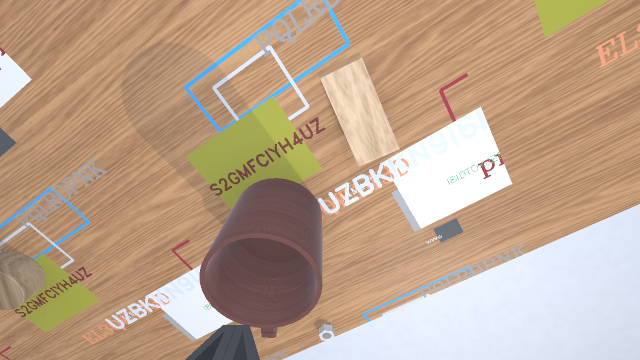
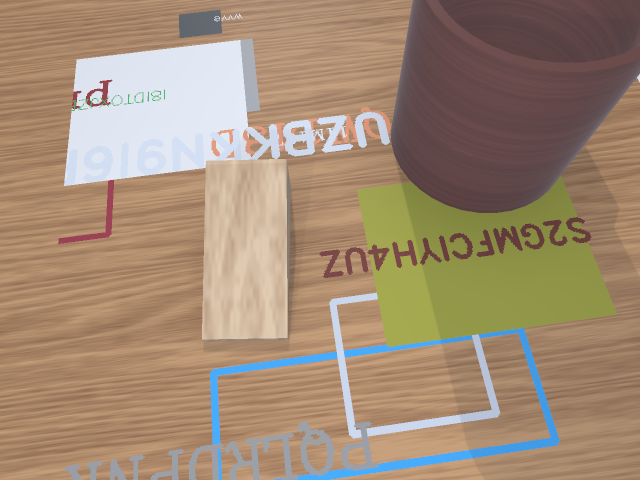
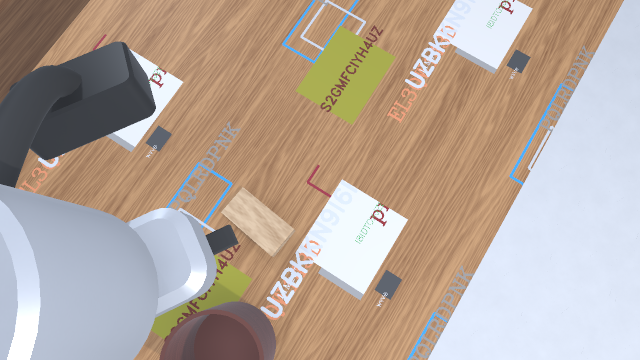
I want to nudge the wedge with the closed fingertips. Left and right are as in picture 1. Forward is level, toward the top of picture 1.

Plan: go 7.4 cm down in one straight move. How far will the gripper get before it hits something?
All the way
